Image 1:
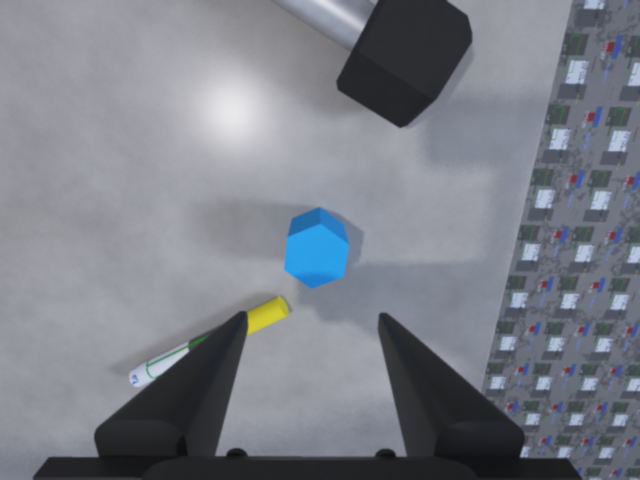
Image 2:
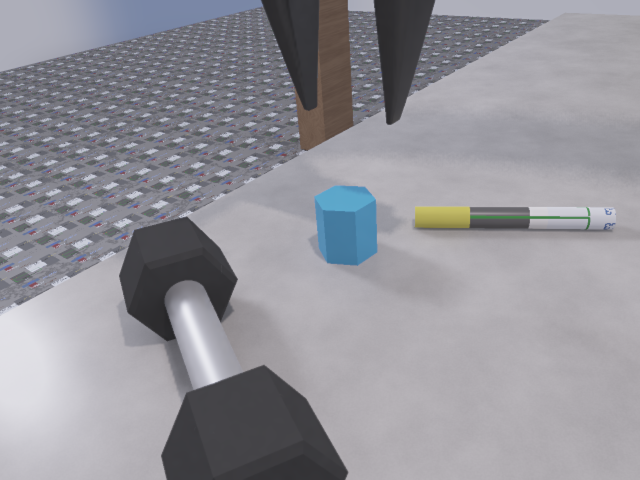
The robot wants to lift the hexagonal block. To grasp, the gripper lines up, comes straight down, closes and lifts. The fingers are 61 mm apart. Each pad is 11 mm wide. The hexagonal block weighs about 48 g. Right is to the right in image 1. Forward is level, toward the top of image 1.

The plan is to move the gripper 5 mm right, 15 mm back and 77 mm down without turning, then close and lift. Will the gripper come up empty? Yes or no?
Yes
